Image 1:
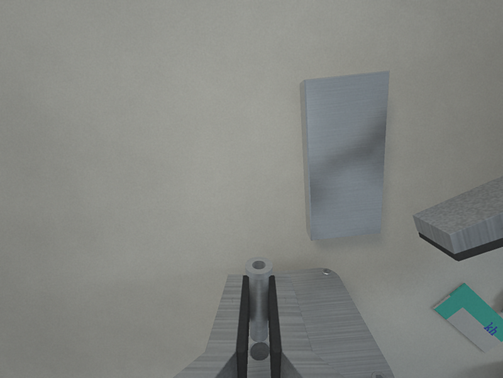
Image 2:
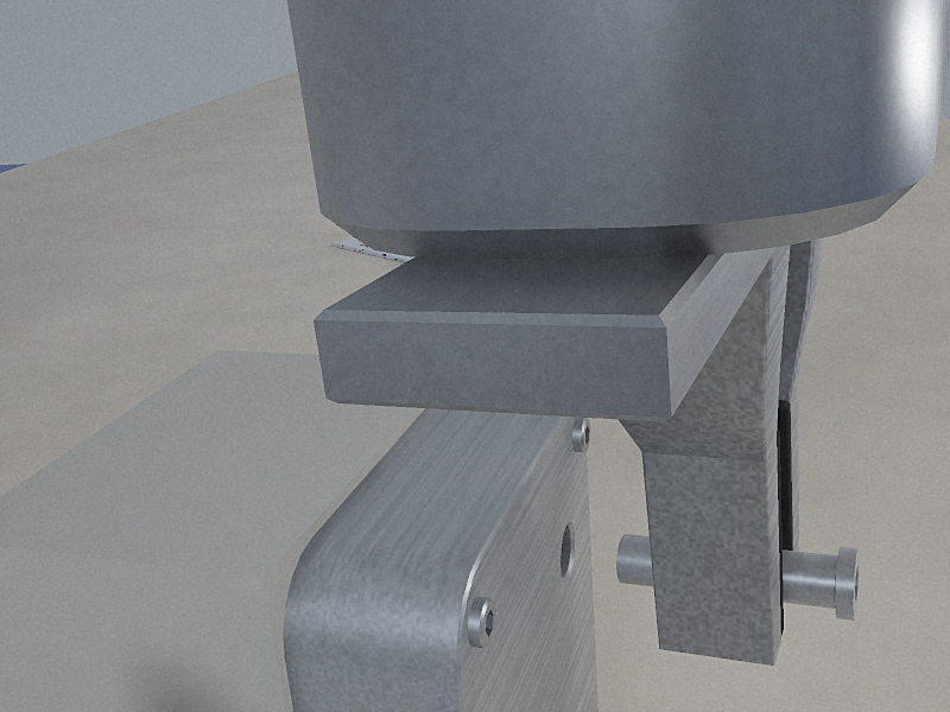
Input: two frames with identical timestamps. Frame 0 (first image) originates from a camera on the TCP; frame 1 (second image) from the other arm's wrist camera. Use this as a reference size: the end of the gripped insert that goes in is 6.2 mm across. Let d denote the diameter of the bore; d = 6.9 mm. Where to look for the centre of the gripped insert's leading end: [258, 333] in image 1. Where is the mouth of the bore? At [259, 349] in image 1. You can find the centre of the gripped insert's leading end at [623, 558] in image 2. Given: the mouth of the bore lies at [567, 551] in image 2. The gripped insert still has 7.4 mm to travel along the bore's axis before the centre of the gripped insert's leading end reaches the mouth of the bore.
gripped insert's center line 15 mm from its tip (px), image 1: [258, 299]
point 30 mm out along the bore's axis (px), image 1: [251, 278]
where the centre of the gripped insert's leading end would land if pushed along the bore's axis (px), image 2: [567, 552]
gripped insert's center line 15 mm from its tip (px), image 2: [742, 571]
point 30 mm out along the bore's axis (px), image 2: [808, 576]
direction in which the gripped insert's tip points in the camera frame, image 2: [-0.91, -0.03, 0.41]
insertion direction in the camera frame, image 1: [0.09, 0.95, 0.28]
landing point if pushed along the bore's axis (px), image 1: [260, 350]
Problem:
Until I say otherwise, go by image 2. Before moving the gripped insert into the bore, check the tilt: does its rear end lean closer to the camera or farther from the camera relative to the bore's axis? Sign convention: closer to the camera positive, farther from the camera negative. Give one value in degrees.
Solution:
+6
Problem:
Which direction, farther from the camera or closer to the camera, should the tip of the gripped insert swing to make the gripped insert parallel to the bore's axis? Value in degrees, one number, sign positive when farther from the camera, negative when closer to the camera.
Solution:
-6
